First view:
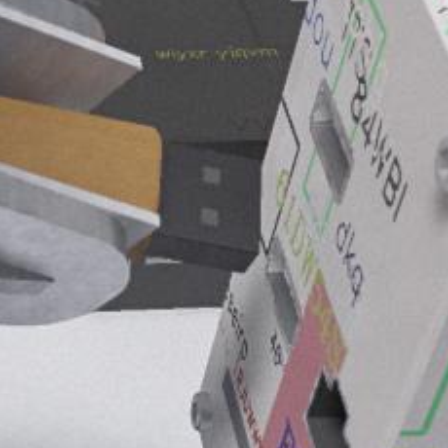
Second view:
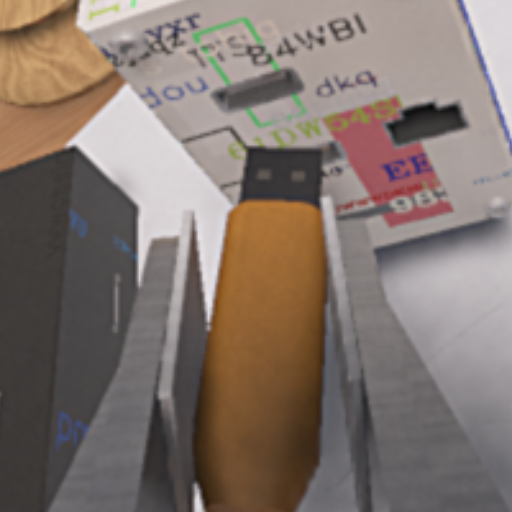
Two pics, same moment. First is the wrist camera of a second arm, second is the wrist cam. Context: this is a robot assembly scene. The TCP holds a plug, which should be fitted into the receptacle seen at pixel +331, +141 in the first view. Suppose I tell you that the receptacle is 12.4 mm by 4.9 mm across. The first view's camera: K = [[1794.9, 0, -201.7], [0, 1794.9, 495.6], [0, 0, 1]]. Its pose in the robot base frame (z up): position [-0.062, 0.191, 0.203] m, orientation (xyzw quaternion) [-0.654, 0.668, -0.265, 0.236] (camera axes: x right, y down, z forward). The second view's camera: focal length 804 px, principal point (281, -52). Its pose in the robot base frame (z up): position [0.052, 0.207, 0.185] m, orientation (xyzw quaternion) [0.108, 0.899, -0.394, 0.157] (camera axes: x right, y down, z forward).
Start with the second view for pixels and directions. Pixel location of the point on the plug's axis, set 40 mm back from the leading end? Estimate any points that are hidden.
(257, 420)
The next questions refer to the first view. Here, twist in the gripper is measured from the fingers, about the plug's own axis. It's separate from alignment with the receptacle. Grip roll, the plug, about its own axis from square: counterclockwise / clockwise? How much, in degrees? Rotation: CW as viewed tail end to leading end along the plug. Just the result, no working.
0 degrees
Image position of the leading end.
(254, 217)
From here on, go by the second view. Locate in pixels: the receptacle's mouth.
(257, 91)
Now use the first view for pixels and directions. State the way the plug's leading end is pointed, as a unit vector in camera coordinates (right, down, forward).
[0.98, 0.18, 0.09]
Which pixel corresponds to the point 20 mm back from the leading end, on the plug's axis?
(74, 181)
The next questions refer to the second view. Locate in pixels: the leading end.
(285, 155)
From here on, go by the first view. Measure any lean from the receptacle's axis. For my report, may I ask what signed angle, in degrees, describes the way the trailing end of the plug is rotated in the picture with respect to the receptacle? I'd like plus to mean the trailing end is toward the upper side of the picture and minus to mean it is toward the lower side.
+11°
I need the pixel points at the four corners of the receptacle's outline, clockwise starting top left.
(323, 85), (351, 159), (339, 197), (312, 123)
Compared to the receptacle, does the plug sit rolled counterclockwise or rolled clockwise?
clockwise
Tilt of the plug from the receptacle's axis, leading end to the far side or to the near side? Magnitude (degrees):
0 degrees
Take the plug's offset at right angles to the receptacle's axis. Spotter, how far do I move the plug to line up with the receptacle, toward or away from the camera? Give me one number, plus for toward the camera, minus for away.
+6 mm
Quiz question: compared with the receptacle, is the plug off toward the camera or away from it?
Away from it
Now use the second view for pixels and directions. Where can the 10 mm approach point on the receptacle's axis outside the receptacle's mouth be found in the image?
(261, 144)
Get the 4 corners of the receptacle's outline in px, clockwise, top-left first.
(215, 93), (288, 70), (300, 88), (228, 110)
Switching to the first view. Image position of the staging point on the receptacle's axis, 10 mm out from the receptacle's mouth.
(236, 140)
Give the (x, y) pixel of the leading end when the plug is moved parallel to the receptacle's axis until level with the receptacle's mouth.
(308, 217)
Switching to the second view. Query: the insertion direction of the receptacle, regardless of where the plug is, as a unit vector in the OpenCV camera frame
[-0.07, -0.67, 0.74]
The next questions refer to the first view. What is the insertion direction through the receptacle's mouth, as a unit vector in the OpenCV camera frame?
[1.00, 0.00, 0.05]
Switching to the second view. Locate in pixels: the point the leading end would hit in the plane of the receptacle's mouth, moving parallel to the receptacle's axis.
(282, 124)
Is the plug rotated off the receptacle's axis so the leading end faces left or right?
right
